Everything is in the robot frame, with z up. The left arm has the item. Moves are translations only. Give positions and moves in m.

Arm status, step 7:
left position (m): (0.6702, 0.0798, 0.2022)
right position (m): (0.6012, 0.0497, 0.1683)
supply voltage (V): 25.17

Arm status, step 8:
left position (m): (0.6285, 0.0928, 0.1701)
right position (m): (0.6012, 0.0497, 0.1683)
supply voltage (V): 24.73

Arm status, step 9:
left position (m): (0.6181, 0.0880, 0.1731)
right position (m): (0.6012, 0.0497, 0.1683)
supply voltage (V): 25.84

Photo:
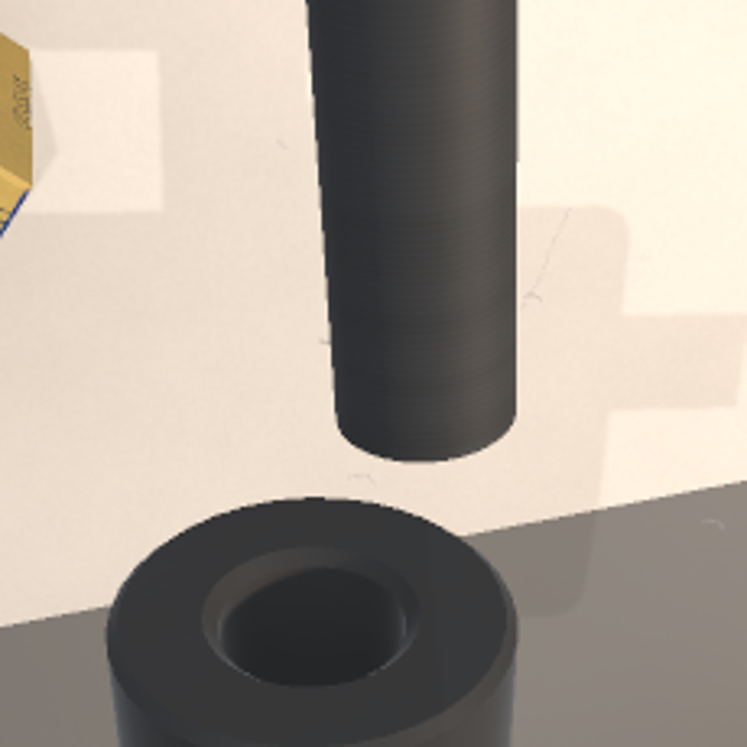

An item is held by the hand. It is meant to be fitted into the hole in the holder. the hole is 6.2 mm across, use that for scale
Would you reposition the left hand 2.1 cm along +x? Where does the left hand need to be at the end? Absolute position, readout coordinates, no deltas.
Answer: (0.6391, 0.0880, 0.1731)
